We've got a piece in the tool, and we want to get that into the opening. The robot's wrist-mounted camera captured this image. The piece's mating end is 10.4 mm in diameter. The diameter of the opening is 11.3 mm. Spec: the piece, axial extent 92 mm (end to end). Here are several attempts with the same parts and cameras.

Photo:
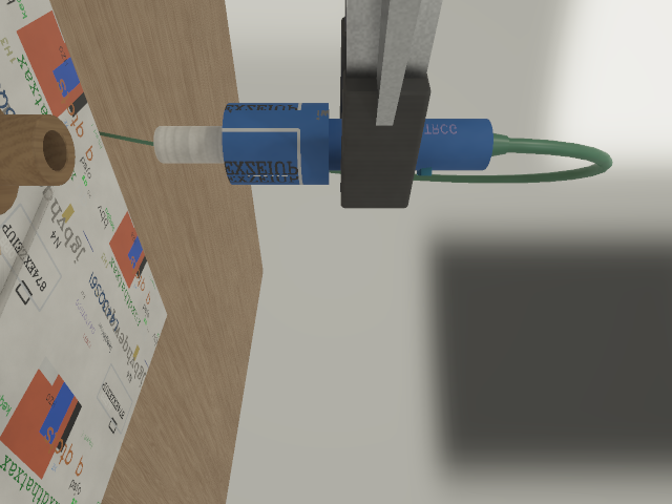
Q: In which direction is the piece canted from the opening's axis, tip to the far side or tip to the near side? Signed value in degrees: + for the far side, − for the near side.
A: 0
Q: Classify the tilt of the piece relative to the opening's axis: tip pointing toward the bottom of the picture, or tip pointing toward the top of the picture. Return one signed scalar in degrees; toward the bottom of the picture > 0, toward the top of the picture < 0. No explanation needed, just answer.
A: 0
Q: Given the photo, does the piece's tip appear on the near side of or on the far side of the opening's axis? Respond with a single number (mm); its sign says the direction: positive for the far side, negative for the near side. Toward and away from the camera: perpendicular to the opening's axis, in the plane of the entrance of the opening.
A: -0.2
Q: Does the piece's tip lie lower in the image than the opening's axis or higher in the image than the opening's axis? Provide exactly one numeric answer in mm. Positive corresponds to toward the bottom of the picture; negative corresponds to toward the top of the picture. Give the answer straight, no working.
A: -1.6
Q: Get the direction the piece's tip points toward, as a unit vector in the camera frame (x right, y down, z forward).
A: [-1.00, 0.00, 0.00]

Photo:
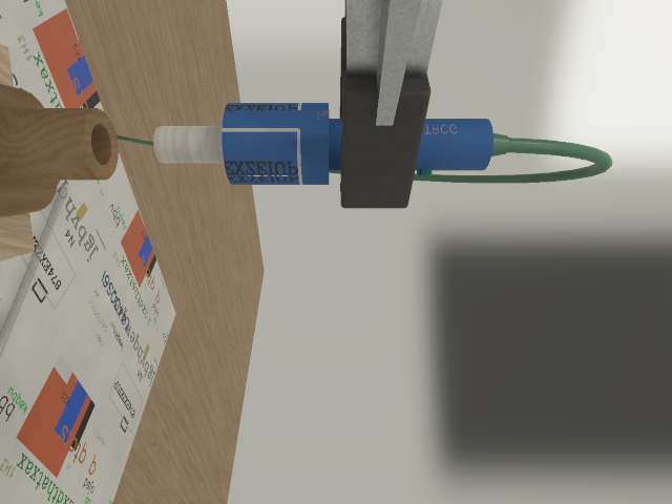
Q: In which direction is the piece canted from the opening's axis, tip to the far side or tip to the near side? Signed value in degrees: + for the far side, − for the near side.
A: 0
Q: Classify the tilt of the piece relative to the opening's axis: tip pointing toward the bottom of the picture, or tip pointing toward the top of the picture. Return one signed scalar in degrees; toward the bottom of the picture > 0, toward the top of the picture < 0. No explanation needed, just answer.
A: 0
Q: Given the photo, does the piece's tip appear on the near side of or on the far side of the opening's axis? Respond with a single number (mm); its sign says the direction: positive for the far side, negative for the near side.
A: 0.0
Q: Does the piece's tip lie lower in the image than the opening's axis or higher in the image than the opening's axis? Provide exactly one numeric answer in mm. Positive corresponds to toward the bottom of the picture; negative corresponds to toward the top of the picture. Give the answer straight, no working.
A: 0.0
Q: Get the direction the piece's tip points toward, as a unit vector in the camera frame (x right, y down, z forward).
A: [-1.00, 0.00, 0.00]

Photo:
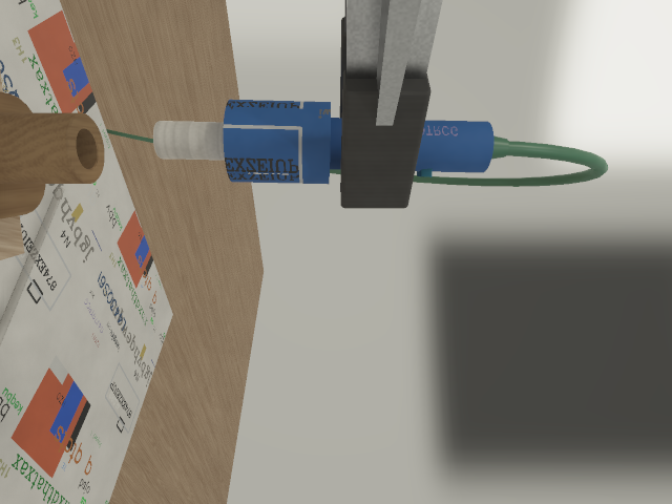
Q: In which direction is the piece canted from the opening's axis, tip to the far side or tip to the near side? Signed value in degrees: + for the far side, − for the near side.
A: -1
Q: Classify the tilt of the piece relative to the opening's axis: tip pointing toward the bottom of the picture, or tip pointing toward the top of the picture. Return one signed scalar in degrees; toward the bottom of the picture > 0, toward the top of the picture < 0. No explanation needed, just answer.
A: -1
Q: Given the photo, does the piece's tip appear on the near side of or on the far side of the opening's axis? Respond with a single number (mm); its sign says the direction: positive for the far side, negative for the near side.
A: -2.3
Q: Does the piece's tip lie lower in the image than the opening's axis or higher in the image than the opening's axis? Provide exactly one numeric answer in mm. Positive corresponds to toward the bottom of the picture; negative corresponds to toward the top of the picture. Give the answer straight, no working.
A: -2.5
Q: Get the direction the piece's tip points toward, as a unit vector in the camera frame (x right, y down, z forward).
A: [-1.00, -0.02, -0.02]

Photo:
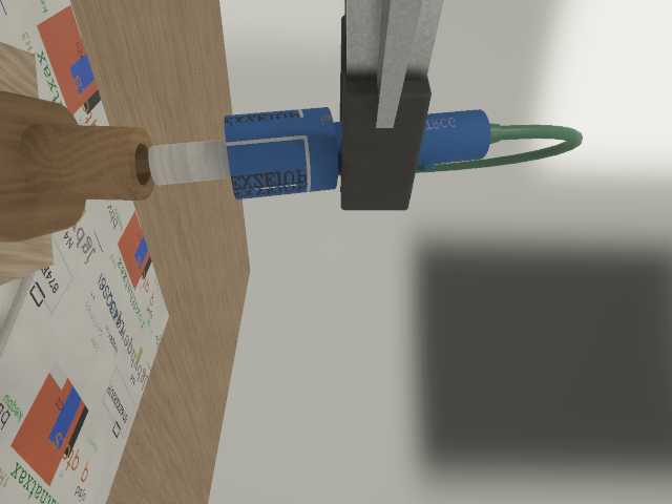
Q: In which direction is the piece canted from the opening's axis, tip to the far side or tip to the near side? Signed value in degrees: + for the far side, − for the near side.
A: -7
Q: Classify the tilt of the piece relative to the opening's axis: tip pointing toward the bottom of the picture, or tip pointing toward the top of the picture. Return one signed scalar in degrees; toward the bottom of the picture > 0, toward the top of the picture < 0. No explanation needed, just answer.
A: 7
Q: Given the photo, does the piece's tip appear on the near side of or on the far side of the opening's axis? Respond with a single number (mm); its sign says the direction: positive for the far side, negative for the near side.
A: -3.9
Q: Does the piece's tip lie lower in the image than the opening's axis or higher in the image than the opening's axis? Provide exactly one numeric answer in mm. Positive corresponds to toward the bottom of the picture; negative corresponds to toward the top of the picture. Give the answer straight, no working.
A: 0.3
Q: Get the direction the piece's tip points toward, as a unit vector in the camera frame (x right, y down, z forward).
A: [-0.98, 0.12, -0.13]

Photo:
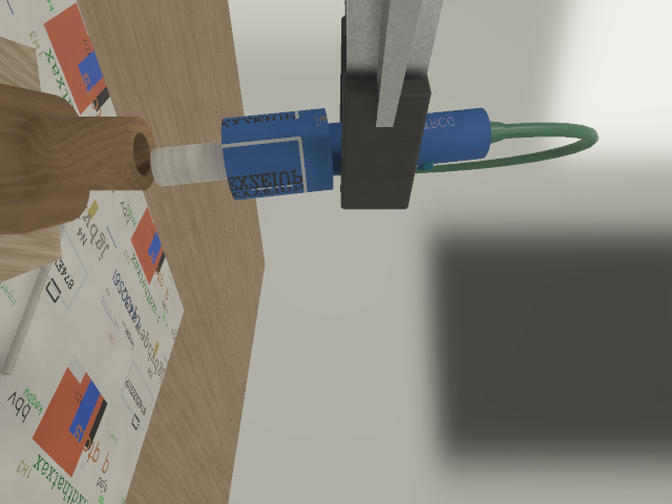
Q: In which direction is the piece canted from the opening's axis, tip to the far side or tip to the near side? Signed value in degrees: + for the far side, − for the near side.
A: -4
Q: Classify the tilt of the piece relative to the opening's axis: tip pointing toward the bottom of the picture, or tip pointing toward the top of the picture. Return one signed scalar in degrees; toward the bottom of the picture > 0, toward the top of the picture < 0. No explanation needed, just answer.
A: 6
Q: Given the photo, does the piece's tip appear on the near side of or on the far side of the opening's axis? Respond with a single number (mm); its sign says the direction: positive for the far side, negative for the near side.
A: 0.9
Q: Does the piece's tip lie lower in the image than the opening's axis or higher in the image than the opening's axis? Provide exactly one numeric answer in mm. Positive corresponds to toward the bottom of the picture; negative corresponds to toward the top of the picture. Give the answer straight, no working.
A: 3.6
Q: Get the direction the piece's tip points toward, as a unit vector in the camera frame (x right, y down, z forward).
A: [-0.99, 0.12, -0.05]

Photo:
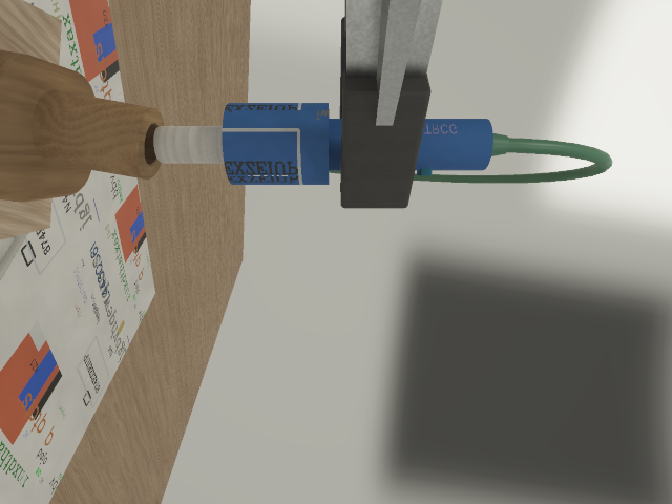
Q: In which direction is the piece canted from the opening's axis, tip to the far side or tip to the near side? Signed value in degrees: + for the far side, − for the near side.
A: 1
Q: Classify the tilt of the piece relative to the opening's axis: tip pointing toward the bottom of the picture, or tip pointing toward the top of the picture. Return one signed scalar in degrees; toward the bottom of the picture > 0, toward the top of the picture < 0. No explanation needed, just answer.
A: 10
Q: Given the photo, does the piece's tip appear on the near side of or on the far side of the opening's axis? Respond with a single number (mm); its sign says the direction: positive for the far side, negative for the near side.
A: 1.6
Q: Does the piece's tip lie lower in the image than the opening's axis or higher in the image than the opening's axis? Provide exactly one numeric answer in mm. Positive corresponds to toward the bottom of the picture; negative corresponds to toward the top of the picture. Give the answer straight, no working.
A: -0.3
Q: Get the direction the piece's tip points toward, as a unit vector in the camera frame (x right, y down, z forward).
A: [-1.00, 0.00, 0.00]

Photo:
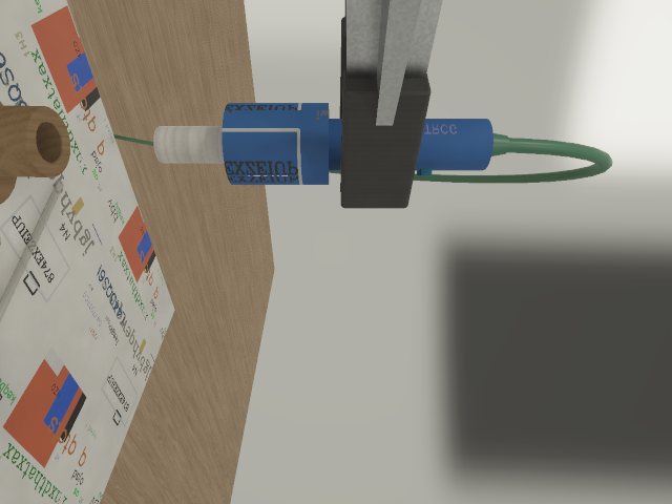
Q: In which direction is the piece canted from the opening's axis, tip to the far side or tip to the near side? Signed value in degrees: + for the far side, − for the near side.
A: -2
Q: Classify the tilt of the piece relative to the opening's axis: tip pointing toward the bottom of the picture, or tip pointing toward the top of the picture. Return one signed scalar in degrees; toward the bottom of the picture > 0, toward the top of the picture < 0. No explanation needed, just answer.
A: 1
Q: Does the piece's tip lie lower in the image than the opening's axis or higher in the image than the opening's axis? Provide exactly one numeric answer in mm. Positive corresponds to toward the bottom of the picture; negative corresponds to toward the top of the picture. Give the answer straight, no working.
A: 0.0
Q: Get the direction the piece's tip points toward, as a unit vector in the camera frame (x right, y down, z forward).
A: [-1.00, 0.00, 0.00]

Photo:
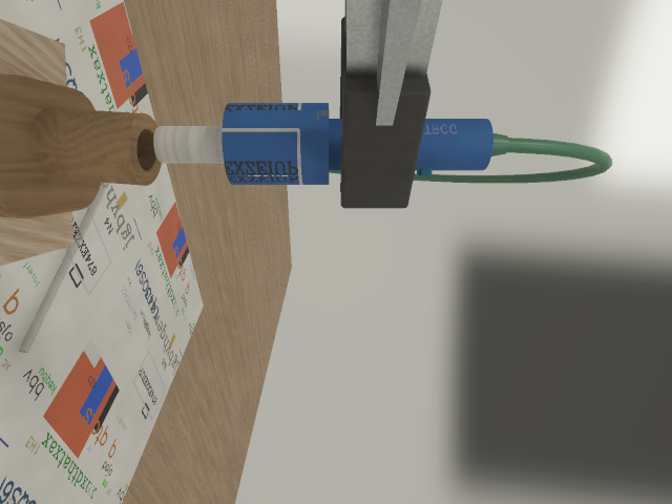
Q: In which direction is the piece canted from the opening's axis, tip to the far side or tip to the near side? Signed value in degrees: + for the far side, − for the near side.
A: -4
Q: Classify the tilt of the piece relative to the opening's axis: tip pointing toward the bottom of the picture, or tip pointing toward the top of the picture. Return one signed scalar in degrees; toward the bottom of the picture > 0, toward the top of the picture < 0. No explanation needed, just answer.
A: 4
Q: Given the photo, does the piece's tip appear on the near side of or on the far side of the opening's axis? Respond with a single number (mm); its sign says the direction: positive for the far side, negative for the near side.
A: 1.6
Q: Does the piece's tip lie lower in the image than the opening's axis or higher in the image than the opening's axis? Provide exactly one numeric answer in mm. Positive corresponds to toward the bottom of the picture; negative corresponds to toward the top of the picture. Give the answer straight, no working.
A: -1.7
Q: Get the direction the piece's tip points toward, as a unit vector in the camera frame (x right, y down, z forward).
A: [-1.00, 0.00, 0.00]
